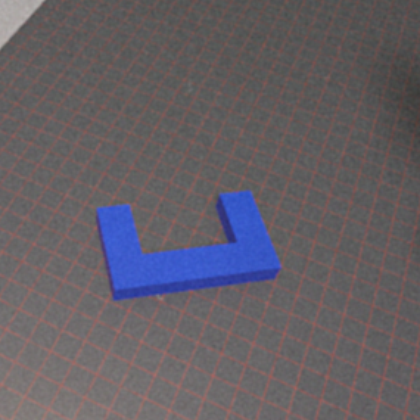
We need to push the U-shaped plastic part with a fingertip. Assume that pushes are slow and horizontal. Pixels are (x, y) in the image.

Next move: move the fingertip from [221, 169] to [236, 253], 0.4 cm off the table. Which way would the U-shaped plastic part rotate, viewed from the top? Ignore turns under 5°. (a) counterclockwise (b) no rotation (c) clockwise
c
